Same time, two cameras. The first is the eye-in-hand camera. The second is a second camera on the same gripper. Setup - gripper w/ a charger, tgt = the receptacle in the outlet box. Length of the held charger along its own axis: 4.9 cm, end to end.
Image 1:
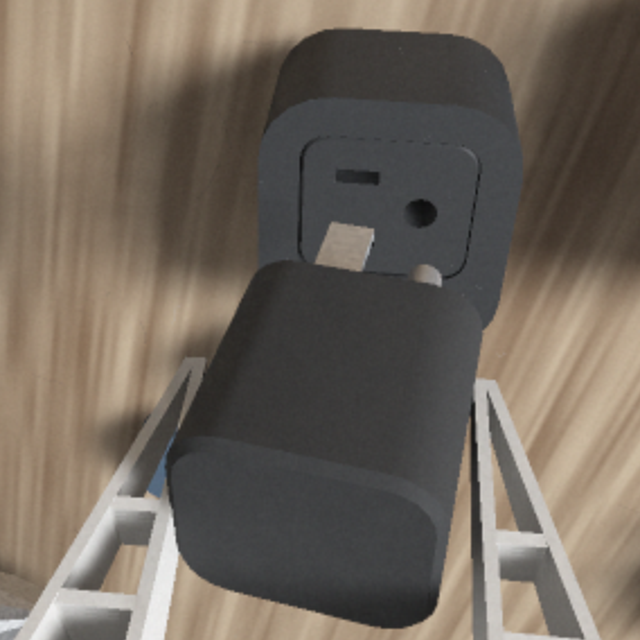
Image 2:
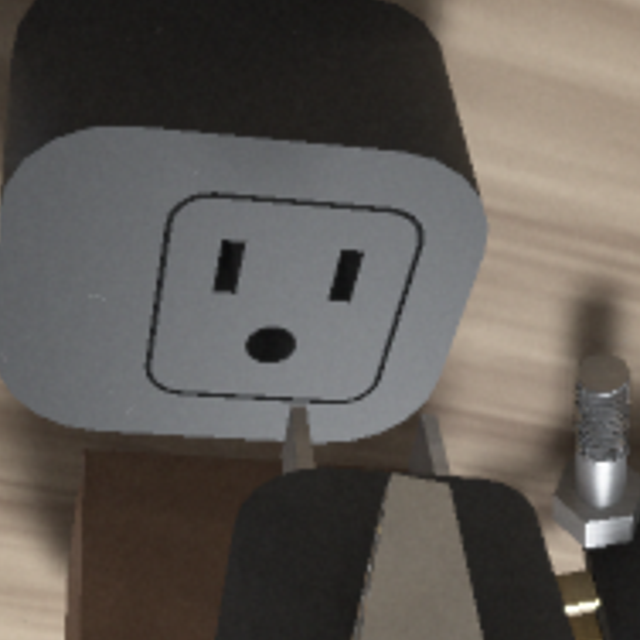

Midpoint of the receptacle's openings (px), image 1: (385, 211)
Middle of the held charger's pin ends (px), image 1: (385, 268)
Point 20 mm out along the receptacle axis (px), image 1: (382, 283)
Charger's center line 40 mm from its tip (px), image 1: (319, 481)
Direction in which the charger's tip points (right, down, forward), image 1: [0.27, -0.59, 0.76]
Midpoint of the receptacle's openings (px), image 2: (279, 307)
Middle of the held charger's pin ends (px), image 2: (348, 473)
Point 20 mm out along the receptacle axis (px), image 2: (295, 445)
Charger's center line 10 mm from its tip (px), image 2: (360, 543)
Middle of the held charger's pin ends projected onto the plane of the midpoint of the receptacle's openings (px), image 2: (325, 311)
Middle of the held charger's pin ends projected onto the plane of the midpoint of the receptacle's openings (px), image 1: (388, 185)

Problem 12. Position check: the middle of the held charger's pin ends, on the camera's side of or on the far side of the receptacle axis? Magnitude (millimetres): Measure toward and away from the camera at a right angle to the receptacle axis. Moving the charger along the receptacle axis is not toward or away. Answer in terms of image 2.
Far side, 1.6 mm

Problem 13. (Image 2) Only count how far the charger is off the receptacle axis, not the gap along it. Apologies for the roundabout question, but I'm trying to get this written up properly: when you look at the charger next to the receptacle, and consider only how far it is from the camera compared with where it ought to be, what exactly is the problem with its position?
It's too far from the camera

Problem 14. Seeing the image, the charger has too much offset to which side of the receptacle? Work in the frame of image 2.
The right

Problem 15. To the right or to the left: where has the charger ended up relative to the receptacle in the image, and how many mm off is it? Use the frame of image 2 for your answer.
To the right, 4.9 mm

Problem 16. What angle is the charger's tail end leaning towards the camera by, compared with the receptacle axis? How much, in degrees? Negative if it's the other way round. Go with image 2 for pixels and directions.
10

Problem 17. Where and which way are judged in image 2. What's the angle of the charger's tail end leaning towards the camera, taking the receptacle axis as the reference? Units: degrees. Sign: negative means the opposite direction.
10
